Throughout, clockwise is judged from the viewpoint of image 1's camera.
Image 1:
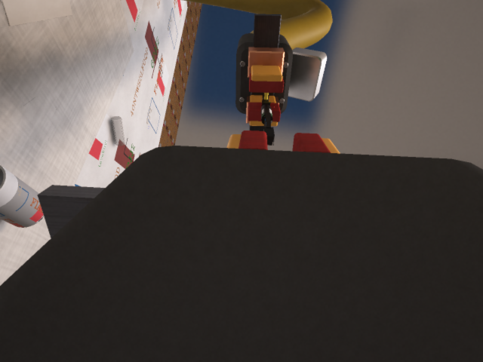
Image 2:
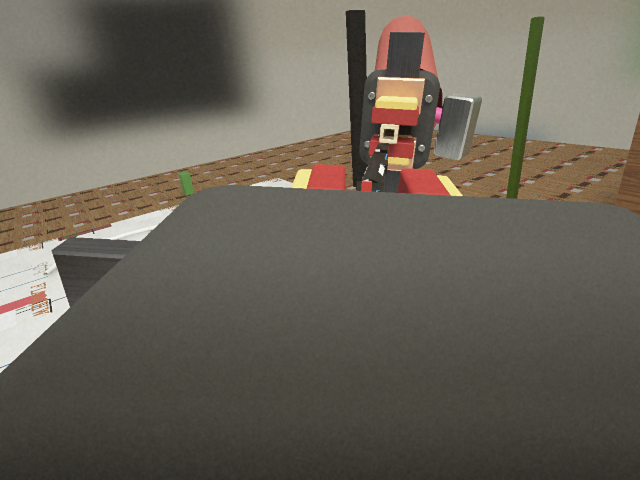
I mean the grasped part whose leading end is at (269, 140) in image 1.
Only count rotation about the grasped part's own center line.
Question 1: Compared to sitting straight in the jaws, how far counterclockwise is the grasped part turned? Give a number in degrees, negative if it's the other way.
-1
